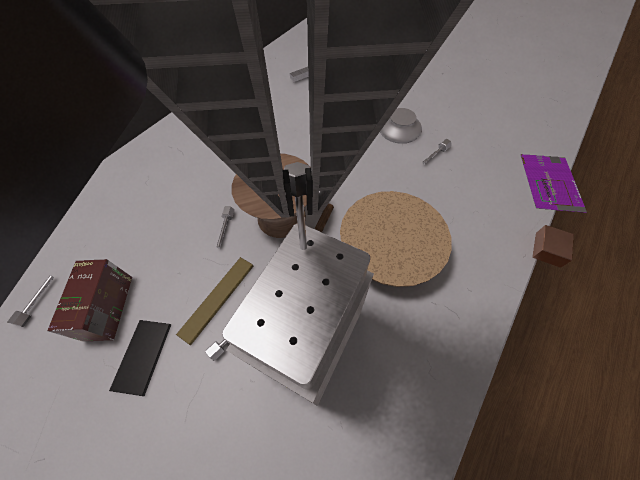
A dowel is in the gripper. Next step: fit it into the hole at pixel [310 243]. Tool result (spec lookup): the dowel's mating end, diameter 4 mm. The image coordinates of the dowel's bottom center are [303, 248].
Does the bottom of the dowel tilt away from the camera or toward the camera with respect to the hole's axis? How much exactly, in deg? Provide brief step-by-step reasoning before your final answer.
Bottom at [303, 248]
50 mm back along its center line: [296, 169]
If it were straight, that would be at [295, 191]
The difference has a component of 25.0 px away from the camera
At about 1.74 px/mm, that's 25.0 / 1.74 = 14.4 mm
Its rear end leans asin(14.4 / 50) = 17° that way, so its bottom points toward the camera
Answer: toward, 17 deg

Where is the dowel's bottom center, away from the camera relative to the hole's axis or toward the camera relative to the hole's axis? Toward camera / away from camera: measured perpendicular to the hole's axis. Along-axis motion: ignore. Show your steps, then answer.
Bottom at [303, 248], hole at [310, 243]
Gap along the axis ≈ 5.2 mm
Pushed straight in, it lands at [304, 252]
Its miss has a component of 8.5 px toward the camera
Scale that way ≈ 1.49 px/mm
Offset = 8.5 / 1.49 = 5.7 mm
Answer: toward

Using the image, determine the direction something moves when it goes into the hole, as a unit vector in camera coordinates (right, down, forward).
[0.02, 0.50, 0.86]

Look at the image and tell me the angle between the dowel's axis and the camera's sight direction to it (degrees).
46 deg

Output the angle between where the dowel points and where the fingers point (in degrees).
27 deg
